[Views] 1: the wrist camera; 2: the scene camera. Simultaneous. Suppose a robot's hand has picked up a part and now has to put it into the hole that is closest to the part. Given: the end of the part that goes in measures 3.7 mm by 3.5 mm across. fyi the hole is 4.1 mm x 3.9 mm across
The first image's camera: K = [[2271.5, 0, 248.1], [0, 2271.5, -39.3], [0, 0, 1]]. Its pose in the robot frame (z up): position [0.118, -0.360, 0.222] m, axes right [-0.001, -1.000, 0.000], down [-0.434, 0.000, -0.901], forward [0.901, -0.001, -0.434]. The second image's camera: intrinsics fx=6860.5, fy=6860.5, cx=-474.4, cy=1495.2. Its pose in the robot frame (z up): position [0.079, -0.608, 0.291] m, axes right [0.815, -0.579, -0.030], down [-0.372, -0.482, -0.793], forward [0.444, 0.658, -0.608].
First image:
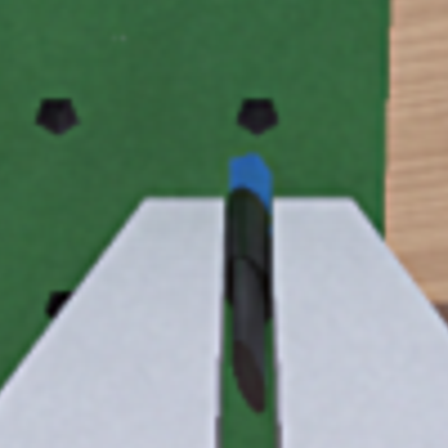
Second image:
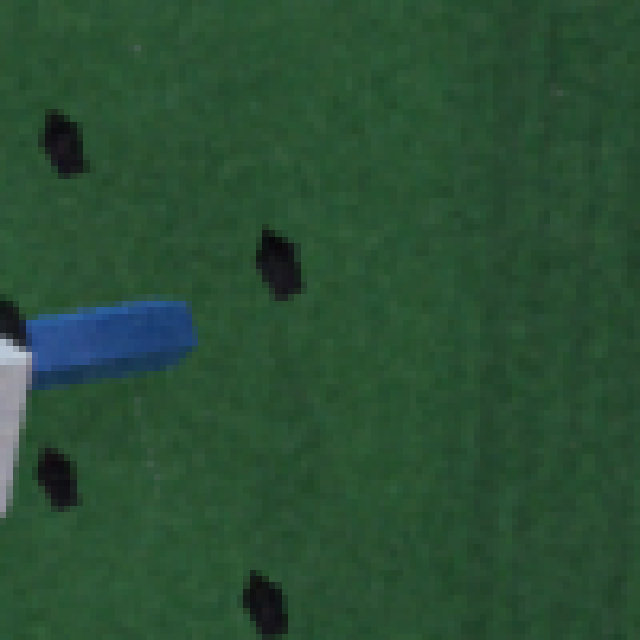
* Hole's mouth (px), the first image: (257, 116)
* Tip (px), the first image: (248, 172)
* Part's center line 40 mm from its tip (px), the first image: (248, 369)
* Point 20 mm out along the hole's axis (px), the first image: (258, 236)
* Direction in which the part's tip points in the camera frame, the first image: [0.00, -0.26, 0.97]
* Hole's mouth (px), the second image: (279, 265)
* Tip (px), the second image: (175, 330)
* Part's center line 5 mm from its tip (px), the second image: (103, 342)
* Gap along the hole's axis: 6.4 mm
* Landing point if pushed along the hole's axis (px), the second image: (267, 294)
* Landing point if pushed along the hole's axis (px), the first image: (248, 135)

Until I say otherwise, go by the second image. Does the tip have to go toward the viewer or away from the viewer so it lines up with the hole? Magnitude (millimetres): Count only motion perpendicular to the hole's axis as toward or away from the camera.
Toward, 1.8 mm

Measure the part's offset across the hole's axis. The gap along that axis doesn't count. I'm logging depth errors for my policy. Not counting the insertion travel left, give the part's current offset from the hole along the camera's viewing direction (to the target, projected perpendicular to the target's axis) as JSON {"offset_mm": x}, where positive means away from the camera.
{"offset_mm": 1.8}

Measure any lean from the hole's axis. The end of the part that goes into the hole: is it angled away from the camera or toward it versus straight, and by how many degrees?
Away from the camera, 6°

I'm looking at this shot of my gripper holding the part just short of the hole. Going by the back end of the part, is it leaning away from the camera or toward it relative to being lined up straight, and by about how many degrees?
Toward the camera, 6°

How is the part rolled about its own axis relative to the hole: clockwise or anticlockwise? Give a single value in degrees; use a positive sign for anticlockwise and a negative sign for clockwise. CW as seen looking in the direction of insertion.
17

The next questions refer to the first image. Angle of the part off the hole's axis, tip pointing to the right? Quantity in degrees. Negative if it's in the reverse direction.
0

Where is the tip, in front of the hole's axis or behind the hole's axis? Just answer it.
Behind

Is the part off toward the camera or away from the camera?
away from the camera

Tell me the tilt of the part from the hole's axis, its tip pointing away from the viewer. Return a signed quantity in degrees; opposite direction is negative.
11

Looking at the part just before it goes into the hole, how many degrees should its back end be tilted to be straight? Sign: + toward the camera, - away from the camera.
-11°
